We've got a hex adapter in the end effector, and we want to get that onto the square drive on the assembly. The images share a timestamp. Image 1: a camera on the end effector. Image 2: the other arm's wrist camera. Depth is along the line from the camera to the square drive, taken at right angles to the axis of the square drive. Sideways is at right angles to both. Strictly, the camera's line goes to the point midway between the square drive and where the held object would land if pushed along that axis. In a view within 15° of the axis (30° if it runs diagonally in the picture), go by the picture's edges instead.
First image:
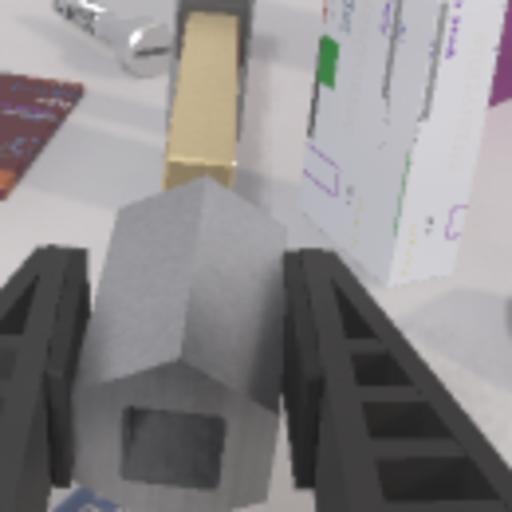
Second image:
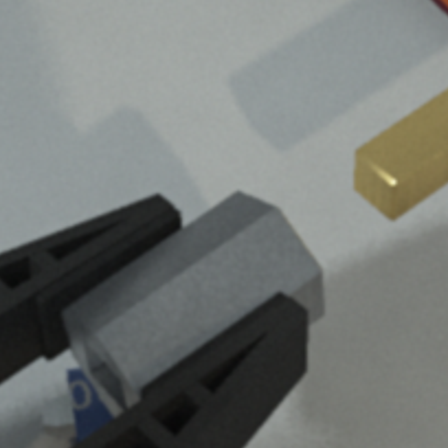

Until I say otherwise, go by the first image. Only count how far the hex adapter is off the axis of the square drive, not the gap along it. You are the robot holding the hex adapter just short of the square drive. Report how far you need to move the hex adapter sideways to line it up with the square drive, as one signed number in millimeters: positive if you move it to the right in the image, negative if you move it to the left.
-1.0 mm
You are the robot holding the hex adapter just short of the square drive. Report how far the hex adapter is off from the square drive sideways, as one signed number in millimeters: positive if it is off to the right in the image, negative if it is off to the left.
+1.0 mm
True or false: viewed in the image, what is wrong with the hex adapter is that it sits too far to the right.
True
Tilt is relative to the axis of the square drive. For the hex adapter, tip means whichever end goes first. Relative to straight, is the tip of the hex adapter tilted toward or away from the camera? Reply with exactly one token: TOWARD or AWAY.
TOWARD
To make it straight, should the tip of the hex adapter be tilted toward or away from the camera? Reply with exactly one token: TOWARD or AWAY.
AWAY
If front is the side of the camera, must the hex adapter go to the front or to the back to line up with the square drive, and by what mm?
To the back, 1.2 mm.
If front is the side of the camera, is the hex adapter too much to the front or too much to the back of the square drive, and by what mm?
Too much to the front, 1.2 mm.
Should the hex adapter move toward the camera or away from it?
away
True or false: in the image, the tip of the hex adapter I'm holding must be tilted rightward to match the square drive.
False
